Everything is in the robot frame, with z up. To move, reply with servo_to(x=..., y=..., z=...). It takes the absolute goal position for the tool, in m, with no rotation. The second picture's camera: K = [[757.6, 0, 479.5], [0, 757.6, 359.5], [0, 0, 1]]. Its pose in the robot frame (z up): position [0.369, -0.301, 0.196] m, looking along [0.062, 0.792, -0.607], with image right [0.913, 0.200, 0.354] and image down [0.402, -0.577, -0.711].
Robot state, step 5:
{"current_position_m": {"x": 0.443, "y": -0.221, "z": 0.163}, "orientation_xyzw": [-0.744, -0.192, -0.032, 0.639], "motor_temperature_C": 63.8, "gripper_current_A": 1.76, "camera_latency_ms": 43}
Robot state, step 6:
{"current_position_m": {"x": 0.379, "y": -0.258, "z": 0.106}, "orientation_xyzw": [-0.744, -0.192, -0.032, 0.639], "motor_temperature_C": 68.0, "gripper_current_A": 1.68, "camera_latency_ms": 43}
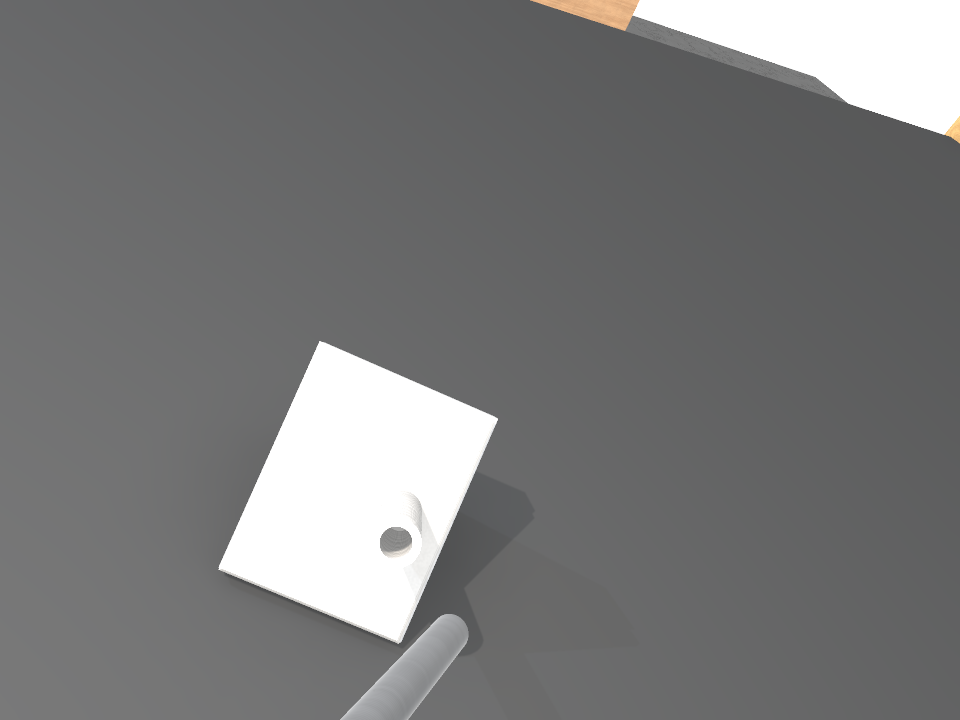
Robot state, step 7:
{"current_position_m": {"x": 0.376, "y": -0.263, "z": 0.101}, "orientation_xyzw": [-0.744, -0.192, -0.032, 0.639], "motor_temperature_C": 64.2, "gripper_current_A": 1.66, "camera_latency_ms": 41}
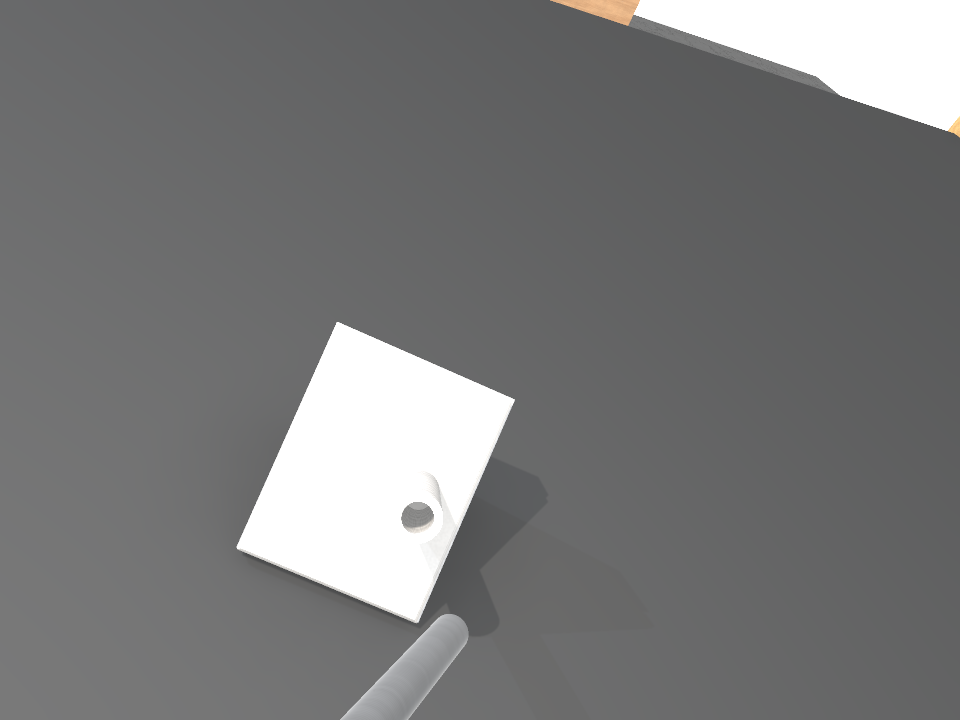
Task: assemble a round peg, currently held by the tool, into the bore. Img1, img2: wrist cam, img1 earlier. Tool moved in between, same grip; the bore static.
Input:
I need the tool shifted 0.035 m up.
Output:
servo_to(x=0.376, y=-0.263, z=0.136)
